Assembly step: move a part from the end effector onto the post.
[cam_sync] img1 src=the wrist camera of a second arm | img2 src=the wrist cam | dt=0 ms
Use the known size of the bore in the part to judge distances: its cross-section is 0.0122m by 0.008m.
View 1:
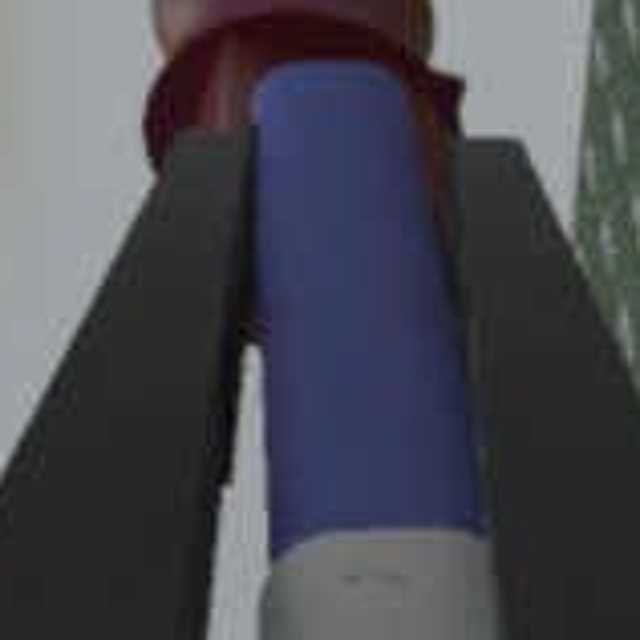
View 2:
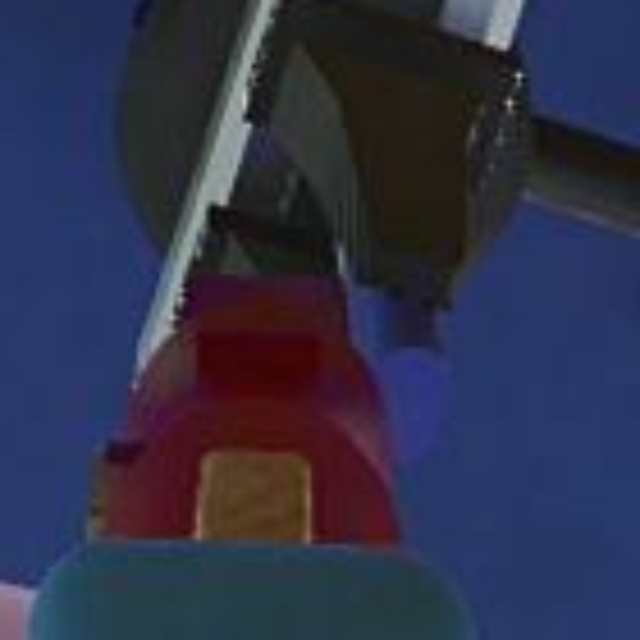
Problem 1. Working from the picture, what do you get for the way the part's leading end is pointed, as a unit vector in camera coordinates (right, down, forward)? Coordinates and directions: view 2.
[0.00, -0.17, 0.99]
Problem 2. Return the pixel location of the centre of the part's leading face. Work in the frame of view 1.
(317, 274)
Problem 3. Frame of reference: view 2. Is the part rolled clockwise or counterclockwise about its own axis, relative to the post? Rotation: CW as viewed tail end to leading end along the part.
counterclockwise
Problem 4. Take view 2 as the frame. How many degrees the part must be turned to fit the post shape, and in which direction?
16° clockwise
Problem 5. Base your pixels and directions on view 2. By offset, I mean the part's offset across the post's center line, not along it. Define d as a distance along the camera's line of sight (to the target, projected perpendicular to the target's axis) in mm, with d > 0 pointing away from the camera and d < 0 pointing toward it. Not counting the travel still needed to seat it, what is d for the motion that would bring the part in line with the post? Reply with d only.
4.4
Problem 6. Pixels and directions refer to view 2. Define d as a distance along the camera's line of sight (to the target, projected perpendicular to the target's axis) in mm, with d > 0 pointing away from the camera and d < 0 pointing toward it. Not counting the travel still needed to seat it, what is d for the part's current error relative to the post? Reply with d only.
-4.4
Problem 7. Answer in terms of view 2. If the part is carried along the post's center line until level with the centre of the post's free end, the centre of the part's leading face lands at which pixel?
(258, 367)
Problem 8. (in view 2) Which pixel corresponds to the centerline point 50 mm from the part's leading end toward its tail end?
(251, 591)
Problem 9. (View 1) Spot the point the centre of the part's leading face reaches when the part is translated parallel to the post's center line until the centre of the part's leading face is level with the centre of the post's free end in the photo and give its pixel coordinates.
(318, 286)
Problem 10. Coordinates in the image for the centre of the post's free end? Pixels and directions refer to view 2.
(404, 405)
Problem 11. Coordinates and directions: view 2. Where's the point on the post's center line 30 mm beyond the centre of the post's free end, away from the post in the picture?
(421, 527)
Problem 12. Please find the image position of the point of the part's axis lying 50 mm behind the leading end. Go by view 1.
(293, 11)
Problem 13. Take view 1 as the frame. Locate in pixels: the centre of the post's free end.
(330, 109)
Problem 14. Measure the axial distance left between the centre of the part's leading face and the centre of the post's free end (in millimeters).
1.7 mm
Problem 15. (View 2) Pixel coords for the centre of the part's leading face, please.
(258, 373)
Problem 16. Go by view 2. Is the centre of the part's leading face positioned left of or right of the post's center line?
left
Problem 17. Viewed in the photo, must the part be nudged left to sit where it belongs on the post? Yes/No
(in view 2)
No
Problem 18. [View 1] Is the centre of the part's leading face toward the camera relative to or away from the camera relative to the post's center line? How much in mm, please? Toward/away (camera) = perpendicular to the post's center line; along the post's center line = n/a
away, 13.5 mm
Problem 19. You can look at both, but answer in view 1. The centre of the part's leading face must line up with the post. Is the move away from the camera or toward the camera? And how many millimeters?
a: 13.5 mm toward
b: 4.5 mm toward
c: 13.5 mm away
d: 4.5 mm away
a
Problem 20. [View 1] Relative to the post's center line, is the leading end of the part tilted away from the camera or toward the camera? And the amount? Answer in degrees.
0°
